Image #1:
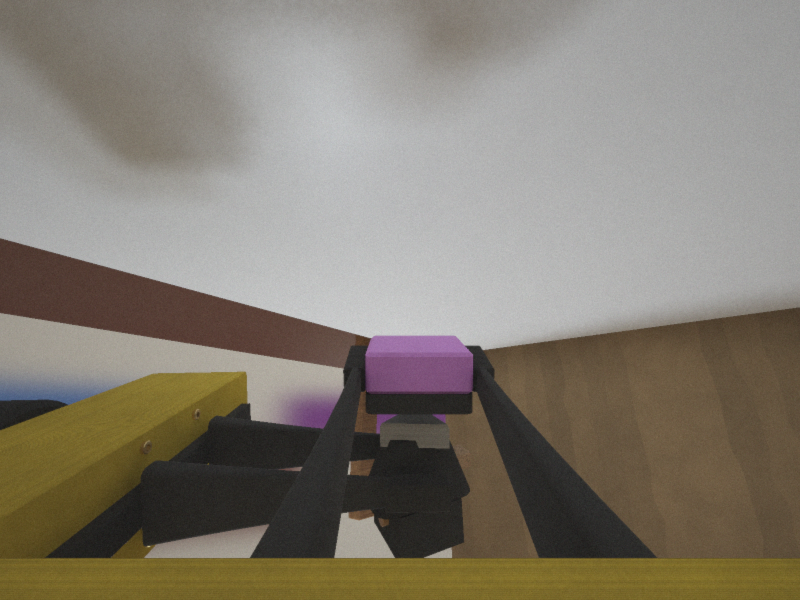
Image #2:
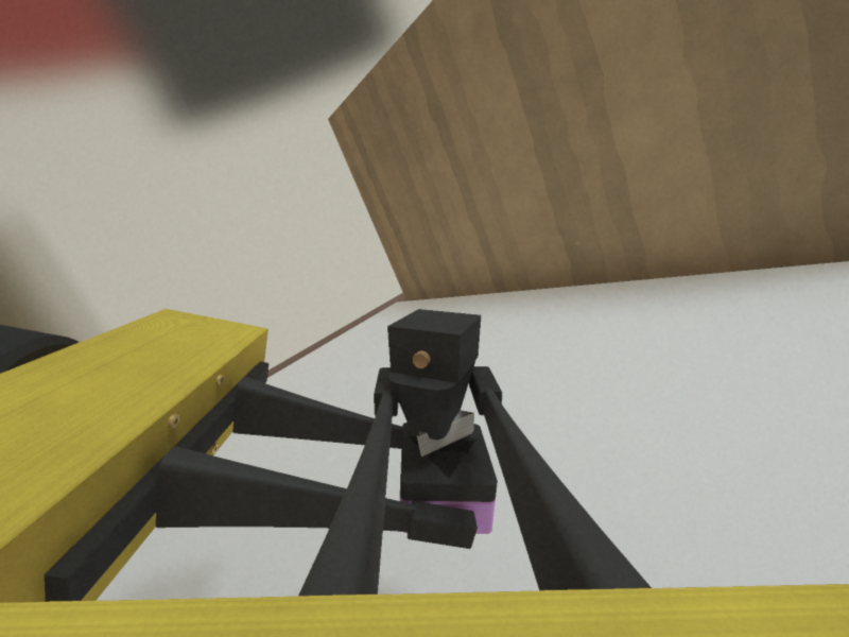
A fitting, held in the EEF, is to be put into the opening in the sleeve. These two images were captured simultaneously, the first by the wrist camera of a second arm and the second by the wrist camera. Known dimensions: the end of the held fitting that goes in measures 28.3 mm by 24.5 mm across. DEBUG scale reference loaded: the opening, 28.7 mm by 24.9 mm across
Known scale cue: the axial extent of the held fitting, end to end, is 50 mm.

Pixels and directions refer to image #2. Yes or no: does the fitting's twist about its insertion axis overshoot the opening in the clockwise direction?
Yes

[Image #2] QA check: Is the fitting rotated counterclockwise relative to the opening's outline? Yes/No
No

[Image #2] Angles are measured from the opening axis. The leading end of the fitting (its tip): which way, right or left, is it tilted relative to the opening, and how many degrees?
Right, 2.5°

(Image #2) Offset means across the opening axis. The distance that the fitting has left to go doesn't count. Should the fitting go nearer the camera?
No

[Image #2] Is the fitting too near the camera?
Yes

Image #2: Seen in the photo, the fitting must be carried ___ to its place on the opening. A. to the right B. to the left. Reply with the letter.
A

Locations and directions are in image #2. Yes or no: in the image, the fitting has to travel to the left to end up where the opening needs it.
No

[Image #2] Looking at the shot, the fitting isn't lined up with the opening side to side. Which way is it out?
Left
